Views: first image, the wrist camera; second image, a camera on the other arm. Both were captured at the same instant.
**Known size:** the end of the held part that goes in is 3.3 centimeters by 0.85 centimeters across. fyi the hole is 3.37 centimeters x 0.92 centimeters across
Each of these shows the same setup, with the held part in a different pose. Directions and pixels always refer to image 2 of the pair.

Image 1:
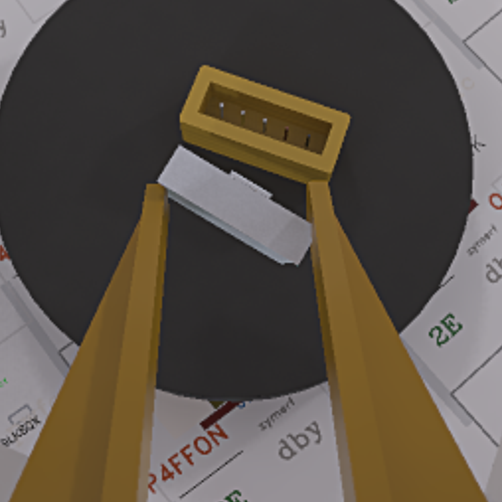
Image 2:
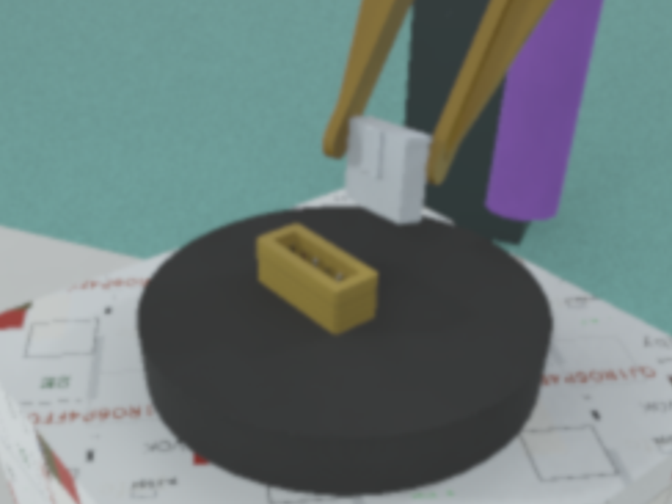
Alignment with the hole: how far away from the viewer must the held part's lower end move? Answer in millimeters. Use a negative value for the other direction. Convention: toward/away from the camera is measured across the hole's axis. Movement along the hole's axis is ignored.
-19.2
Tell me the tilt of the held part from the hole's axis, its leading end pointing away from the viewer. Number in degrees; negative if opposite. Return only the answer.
-11.2
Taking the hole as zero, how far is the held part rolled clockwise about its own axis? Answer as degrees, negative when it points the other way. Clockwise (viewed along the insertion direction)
10.0
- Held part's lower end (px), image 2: (381,209)
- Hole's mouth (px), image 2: (315,255)
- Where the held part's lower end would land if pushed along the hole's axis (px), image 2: (380,227)
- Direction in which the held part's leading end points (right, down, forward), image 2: [-0.03, 0.87, 0.50]
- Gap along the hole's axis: 6.6 mm

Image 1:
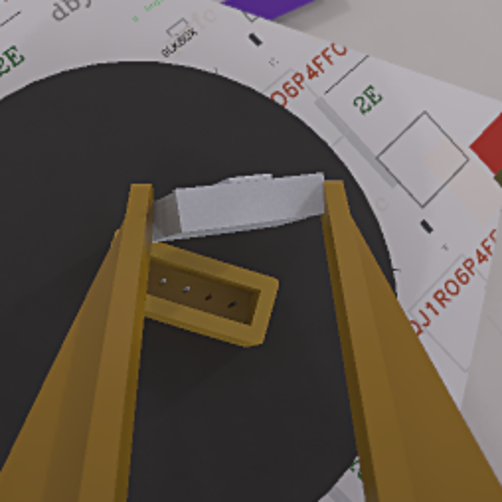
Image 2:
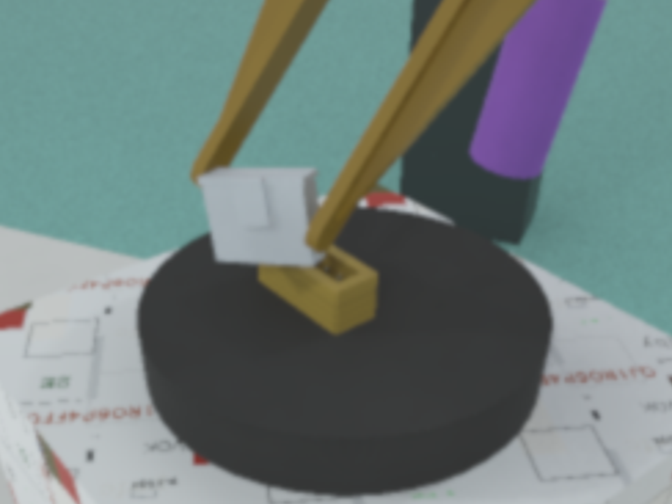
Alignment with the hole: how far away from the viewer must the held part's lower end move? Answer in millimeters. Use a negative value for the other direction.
10.3
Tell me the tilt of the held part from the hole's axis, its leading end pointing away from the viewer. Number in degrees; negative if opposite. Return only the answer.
-9.3
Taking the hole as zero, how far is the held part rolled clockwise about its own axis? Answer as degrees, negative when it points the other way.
-26.7
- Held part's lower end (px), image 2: (270,258)
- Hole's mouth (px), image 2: (315,255)
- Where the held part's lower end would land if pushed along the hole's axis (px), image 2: (271,273)
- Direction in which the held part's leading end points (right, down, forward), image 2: [0.13, 0.84, 0.52]
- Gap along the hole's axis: 5.1 mm

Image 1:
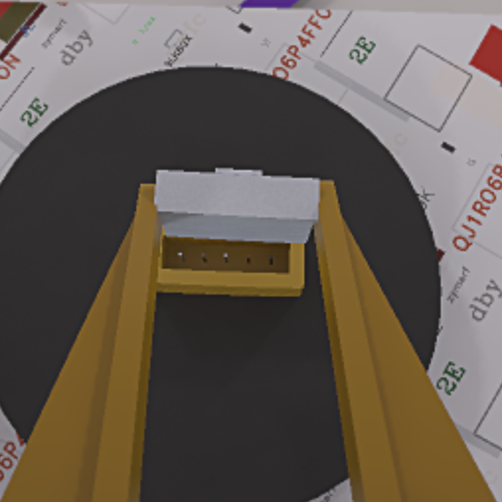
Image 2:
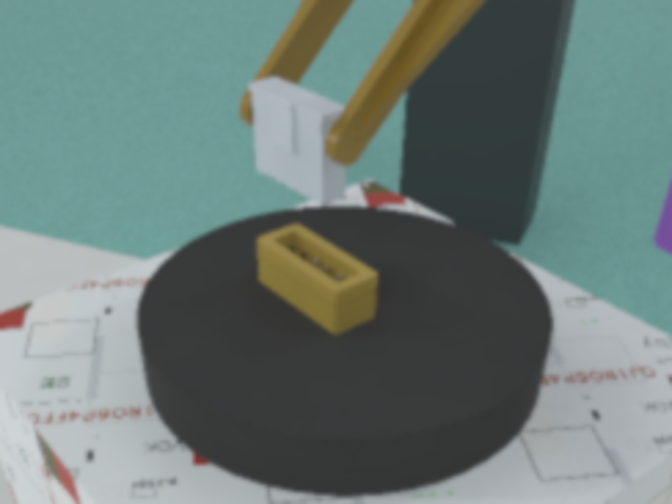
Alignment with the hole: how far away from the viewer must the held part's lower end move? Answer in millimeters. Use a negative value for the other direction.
-1.0
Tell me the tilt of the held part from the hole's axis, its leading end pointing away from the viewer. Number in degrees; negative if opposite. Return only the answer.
-1.3
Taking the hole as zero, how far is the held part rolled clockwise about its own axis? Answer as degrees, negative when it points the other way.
0.9
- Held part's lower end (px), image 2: (299,183)
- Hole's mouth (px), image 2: (315,255)
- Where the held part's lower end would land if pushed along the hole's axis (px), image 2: (300,254)
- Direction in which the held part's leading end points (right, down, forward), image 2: [0.02, 0.77, 0.64]
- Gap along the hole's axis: 23.7 mm

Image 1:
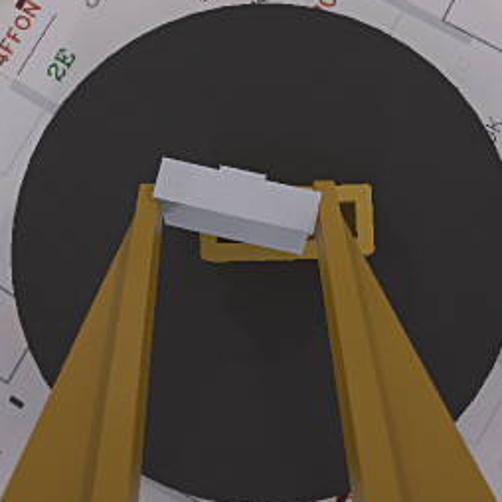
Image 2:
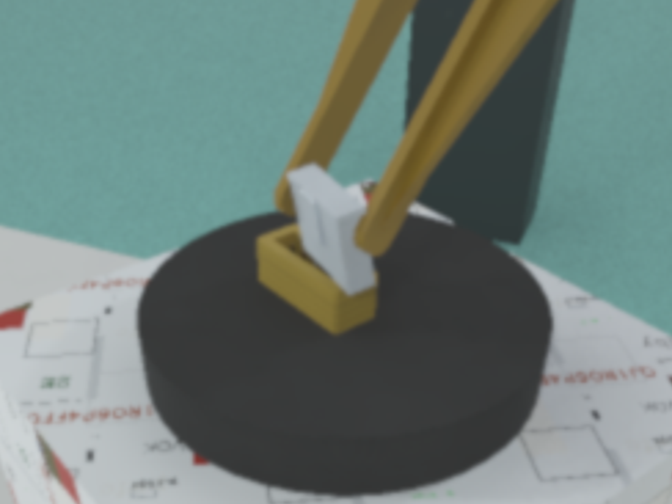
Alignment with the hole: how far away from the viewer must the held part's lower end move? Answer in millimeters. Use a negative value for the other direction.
9.0
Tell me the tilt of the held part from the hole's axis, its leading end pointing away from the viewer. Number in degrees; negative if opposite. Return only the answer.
1.7
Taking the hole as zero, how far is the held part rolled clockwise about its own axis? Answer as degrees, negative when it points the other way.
14.1
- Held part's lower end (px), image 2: (338,266)
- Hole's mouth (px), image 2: (315,255)
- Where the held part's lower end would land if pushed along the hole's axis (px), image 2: (338,270)
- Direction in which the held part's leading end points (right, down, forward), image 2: [0.18, 0.73, 0.66]
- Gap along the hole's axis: 1.6 mm

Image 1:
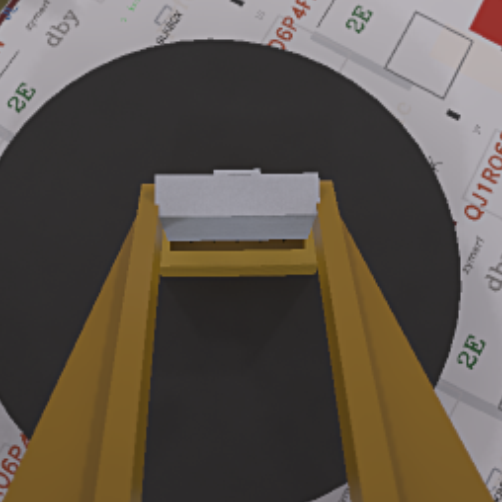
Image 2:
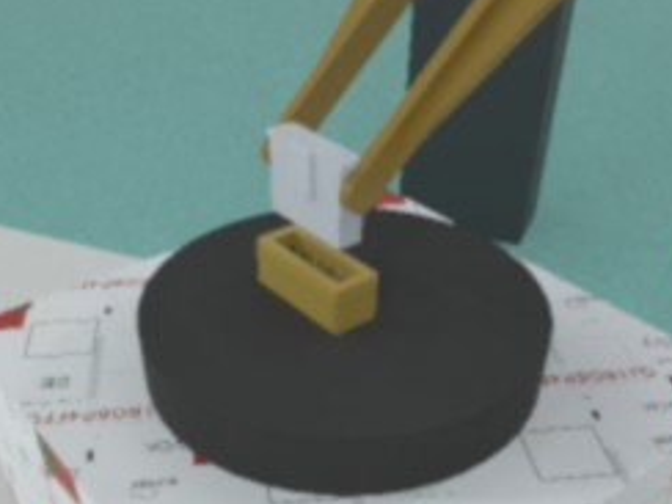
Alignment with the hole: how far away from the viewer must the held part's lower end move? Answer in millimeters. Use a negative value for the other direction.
0.0
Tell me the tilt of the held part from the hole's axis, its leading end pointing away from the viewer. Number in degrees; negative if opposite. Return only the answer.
0.0
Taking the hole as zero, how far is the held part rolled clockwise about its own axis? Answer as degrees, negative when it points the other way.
0.0
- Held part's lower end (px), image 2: (315,225)
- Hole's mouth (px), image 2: (315,255)
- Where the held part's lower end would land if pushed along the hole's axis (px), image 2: (315,255)
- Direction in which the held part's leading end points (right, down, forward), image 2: [0.00, 0.76, 0.66]
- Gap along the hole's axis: 10.5 mm
